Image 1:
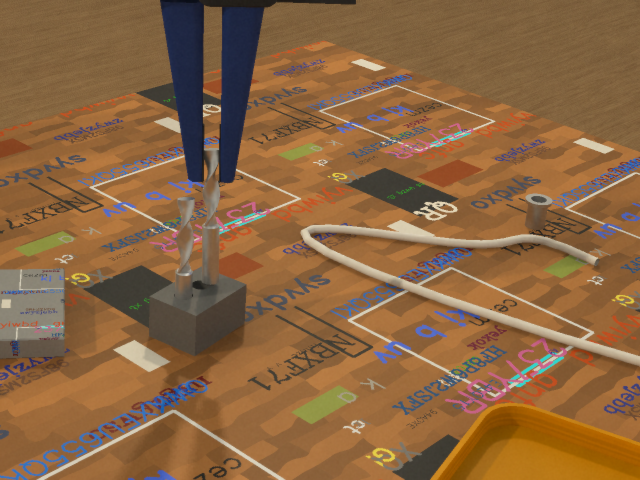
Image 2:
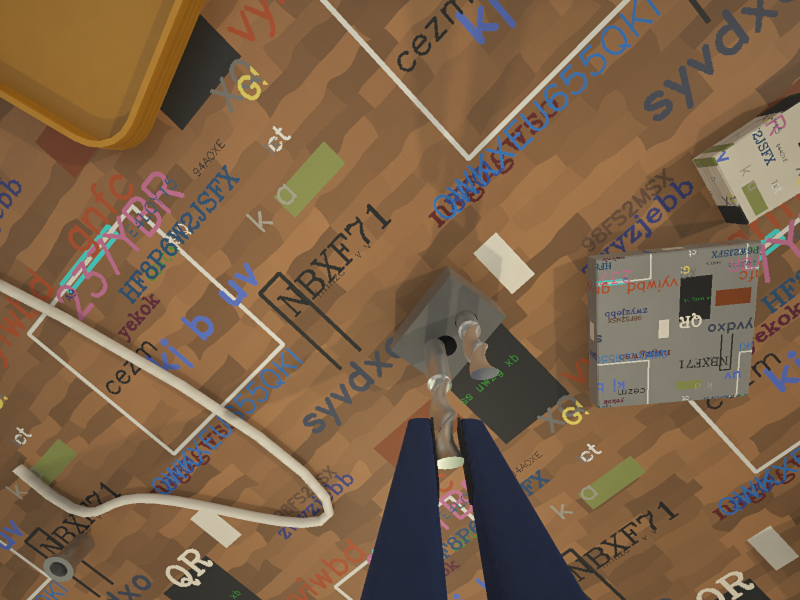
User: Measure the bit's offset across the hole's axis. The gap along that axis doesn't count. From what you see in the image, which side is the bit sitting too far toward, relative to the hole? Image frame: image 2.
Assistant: The left
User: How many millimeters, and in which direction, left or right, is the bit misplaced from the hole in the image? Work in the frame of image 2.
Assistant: 4.7 mm, left
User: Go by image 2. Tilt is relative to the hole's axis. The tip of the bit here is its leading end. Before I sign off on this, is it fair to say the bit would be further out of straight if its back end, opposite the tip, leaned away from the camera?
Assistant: Yes
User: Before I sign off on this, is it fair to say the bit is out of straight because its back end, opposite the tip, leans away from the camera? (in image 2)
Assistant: Yes
